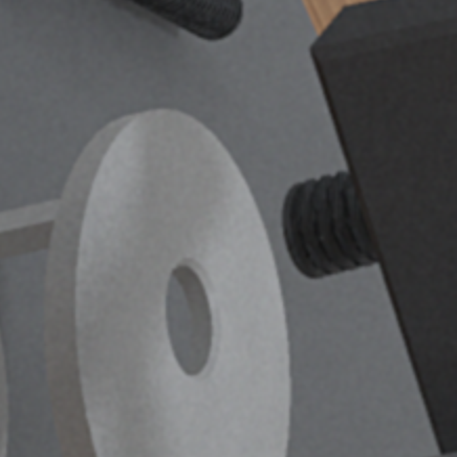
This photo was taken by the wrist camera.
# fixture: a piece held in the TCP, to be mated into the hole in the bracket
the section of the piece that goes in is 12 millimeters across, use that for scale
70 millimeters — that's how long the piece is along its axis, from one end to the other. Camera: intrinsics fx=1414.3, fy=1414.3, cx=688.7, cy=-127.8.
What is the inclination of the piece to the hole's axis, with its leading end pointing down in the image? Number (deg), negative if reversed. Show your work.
Leading end at (304,231)
10 mm back along its center line: (381,211)
If it were straight, that would be at (384,213)
The difference has a component of 2.1 px up in the image
At about 8.56 px/mm, that's 2.1 / 8.56 = 0.2 mm
Its tail end leans asin(0.2 / 10) = 1° that way, so its leading end points down in the image
=> 1
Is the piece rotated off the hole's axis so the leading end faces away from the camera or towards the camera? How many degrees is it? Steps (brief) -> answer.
If it were straight, the piece would be seen about 70° from end-on
It's seen about 64° from end-on
Its tail end leans 70 - 64 = 6° towards the camera, so its leading end points away from the camera
=> Away, 6 deg
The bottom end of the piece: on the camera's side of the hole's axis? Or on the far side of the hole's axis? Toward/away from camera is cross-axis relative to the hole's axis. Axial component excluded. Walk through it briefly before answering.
Leading end at (304,231), hole at (194,318)
Gap along the axis ≈ 17.8 mm
Pushed straight in, it lands at (162,263)
Its miss has a component of 23.7 px towards the camera
Scale that way ≈ 3.77 px/mm
Offset = 23.7 / 3.77 = 6.3 mm
=> Camera's side
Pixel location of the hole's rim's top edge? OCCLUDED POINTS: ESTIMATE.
(186,264)
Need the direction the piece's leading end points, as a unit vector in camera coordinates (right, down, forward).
[-0.95, 0.27, 0.14]
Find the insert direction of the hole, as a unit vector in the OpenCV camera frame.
[-0.97, 0.23, 0.05]
